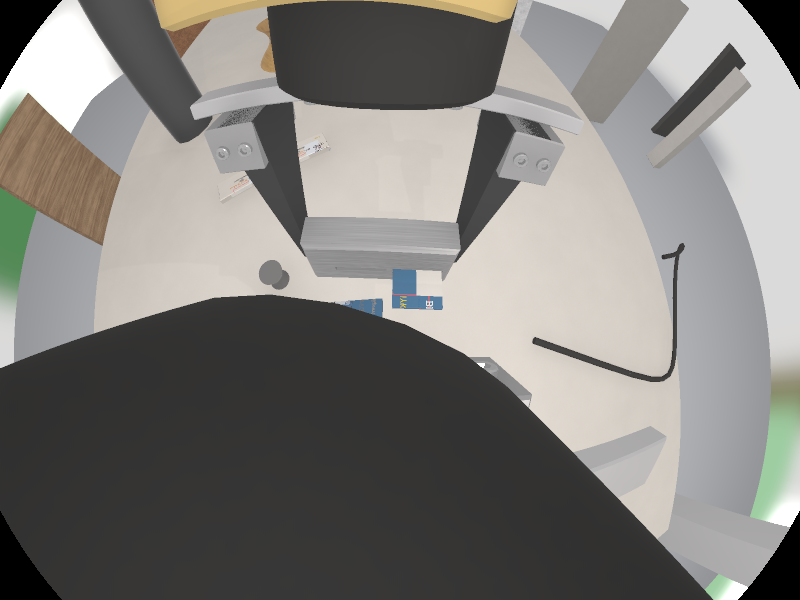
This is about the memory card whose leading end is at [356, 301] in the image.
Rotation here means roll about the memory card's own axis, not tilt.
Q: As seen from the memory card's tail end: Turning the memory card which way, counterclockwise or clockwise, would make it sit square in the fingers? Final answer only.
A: clockwise

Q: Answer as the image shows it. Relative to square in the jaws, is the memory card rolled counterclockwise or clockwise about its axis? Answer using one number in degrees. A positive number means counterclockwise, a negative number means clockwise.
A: 10.0

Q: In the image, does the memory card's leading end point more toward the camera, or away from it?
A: away
